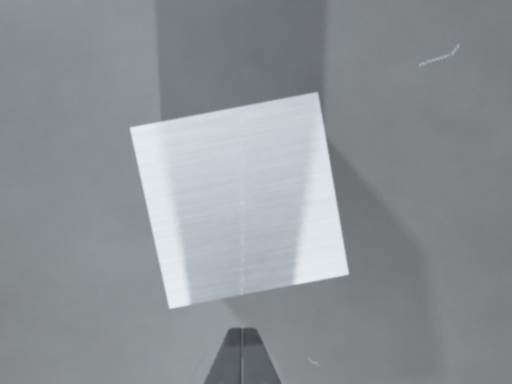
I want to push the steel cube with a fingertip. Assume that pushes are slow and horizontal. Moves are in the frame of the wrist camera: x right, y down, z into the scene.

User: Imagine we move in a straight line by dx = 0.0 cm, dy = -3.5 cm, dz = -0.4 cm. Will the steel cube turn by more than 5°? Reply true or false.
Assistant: false

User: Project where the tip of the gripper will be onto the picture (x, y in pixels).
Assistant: (242, 236)

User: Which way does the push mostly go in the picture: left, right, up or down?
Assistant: up

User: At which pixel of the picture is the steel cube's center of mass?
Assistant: (242, 191)
